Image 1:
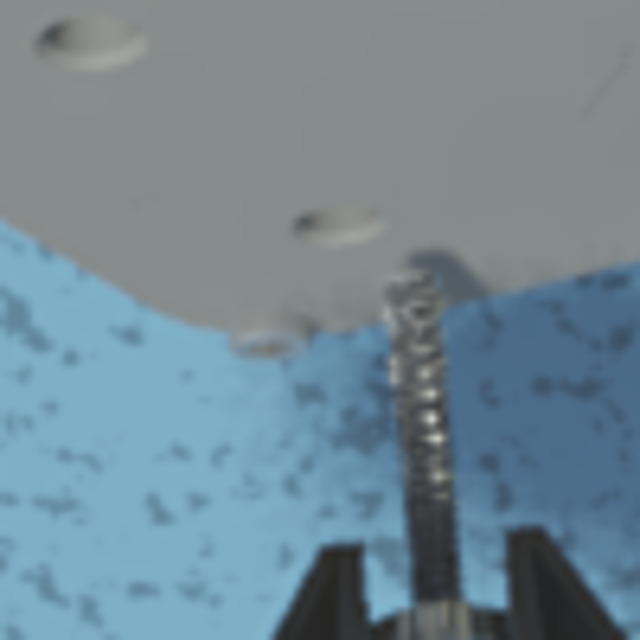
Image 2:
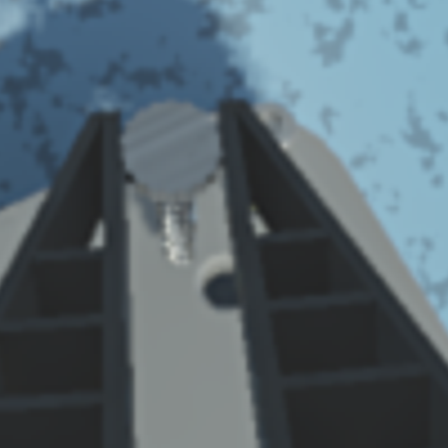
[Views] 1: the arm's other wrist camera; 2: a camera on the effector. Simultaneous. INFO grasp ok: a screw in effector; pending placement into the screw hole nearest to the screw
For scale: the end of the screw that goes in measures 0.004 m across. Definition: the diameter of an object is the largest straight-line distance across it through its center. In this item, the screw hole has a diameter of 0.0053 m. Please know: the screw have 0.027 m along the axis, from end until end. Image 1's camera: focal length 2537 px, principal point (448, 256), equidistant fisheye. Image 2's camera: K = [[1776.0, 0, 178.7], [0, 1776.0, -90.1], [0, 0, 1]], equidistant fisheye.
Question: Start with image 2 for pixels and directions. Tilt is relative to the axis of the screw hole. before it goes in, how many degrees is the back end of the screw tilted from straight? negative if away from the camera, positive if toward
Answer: +2°

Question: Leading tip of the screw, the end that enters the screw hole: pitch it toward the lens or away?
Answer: Toward the lens

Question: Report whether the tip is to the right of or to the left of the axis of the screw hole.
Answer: Left

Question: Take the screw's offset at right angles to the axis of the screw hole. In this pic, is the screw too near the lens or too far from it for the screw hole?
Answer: Too far
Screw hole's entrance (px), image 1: (340, 226)
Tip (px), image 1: (411, 281)
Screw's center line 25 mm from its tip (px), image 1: (440, 626)
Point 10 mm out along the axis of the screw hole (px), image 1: (352, 361)
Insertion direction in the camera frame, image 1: [-0.10, -0.92, 0.38]
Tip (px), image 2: (179, 247)
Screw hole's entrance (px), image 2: (225, 282)
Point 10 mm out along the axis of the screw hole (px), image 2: (222, 248)
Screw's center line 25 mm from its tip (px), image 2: (172, 156)
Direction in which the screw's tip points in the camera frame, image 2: [0.03, 0.51, 0.86]
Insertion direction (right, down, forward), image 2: [0.05, 0.54, 0.84]
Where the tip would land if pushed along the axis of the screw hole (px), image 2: (181, 258)
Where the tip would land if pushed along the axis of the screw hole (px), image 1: (407, 238)
